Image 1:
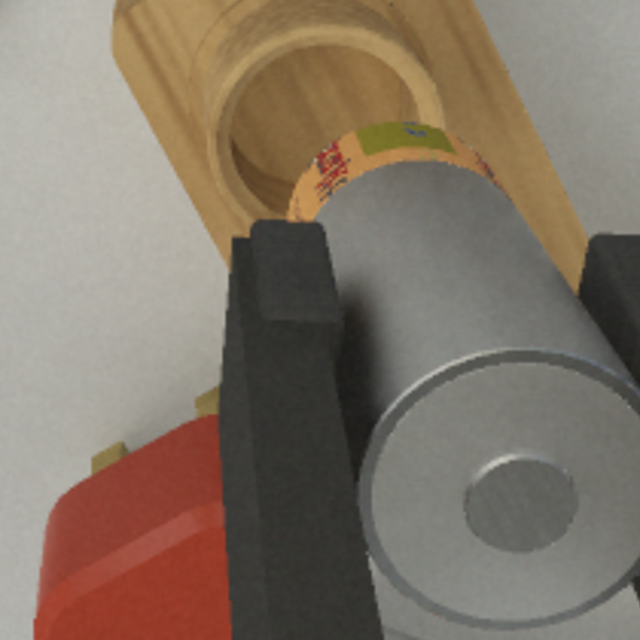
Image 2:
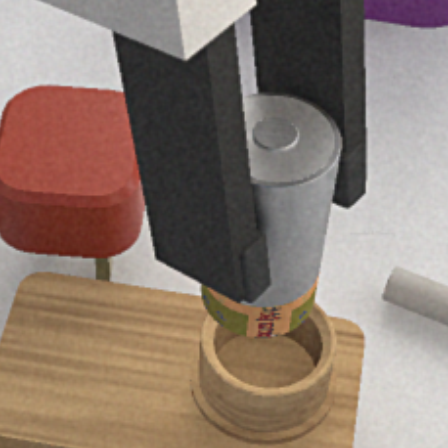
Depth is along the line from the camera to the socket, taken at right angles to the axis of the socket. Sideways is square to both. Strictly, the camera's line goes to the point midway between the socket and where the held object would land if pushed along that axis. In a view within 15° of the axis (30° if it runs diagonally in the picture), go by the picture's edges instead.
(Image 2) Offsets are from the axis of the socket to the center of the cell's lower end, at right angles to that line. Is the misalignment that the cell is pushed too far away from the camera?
No
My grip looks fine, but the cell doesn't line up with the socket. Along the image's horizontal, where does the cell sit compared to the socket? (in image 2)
To the left of it.
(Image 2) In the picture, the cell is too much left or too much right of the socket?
Too much left
